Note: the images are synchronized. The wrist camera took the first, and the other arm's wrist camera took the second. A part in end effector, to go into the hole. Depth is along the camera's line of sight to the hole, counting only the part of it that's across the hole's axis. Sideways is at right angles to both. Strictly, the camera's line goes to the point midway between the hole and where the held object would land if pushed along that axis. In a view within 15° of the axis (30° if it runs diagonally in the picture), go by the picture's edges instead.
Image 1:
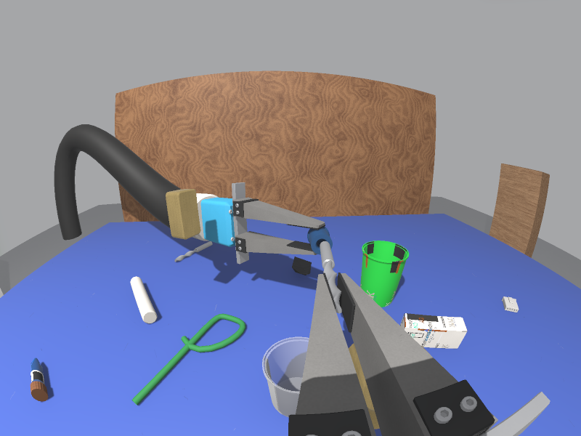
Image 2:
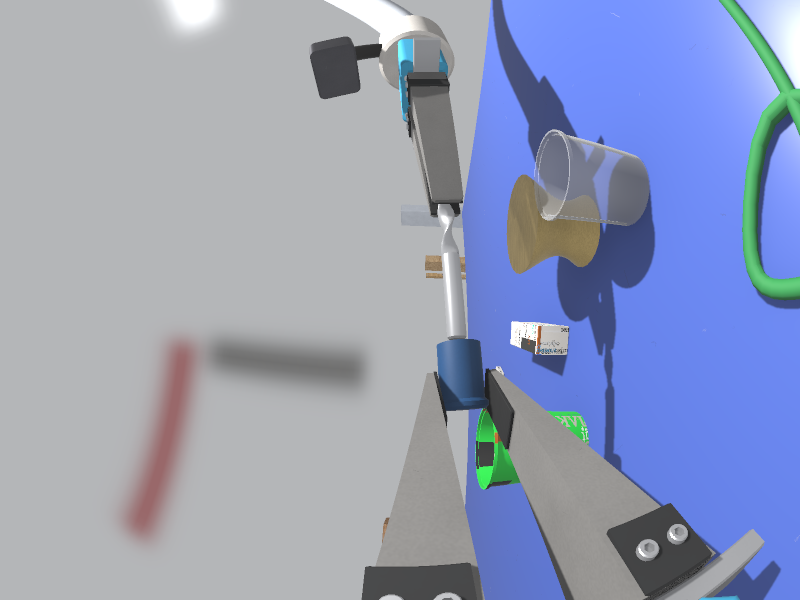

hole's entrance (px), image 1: (321, 244)
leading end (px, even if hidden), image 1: (324, 245)
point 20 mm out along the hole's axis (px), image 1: (325, 252)
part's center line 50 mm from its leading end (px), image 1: (329, 271)
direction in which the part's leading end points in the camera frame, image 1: [0.08, -0.22, 0.97]
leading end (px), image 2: (457, 339)
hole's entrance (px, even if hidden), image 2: (458, 344)
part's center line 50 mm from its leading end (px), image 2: (448, 238)
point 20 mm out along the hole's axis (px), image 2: (454, 301)
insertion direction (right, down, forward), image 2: [0.02, 0.93, -0.37]
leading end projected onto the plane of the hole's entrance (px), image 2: (457, 345)
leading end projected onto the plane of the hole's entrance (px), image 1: (324, 244)
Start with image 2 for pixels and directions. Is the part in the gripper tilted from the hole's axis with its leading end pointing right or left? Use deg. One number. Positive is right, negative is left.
-0.9
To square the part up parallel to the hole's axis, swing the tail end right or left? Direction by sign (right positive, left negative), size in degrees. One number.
-0.9
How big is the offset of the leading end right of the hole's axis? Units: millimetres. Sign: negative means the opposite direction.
-0.5
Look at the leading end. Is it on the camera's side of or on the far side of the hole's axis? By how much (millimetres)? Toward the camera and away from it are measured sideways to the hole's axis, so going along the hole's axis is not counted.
far side, 2.1 mm
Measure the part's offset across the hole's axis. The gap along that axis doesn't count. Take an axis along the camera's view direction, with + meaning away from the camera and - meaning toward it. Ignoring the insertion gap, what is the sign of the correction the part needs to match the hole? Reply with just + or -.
-
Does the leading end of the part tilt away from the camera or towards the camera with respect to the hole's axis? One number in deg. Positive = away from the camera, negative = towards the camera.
4.0
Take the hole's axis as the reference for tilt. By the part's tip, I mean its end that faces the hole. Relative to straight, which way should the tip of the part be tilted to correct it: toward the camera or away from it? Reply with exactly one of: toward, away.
toward
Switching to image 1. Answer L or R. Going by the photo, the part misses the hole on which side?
R
